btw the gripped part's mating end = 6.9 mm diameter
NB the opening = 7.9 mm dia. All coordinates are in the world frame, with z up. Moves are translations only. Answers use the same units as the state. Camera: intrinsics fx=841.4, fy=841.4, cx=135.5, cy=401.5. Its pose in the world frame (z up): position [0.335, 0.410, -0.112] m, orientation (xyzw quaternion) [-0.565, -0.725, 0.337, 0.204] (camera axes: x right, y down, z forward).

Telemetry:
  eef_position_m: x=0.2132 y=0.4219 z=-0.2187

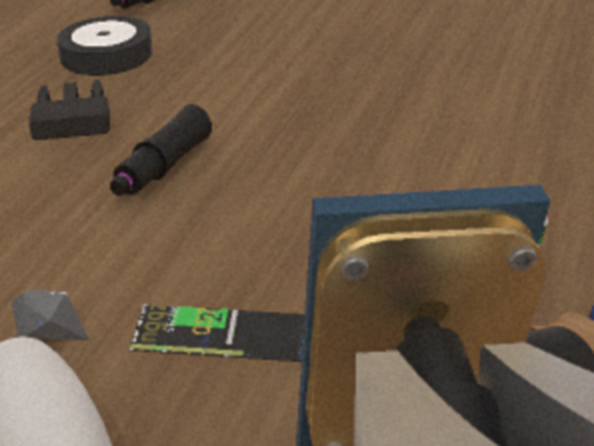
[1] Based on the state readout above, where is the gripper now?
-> x=0.2132 y=0.4219 z=-0.2187
